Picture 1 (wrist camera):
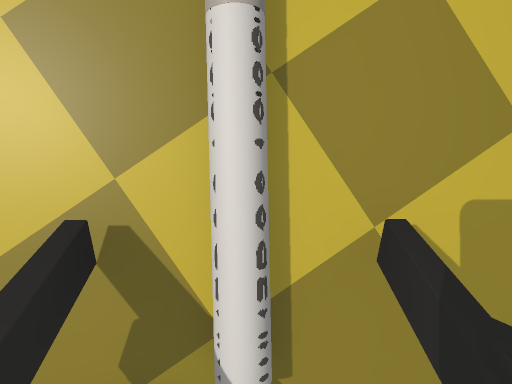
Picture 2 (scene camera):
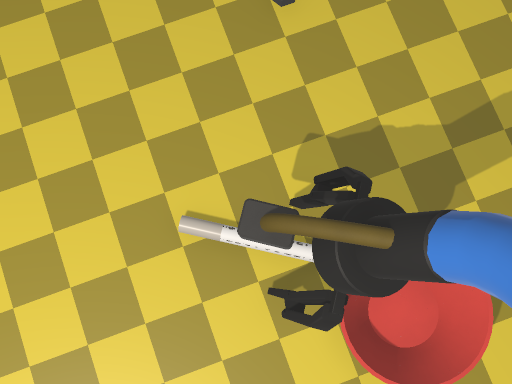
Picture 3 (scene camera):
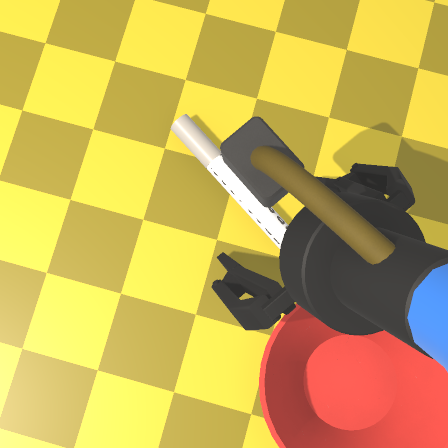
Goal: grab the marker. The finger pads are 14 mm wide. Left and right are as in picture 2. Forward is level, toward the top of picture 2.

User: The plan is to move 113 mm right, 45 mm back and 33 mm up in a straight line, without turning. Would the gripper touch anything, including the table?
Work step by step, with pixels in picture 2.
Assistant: Path of the gripper's tip: (285, 247) to (419, 295)
Height above the table: 9 mm to 42 mm
After 36 mm, a finger hits the bowl at (340, 309).
Answer: Yes.
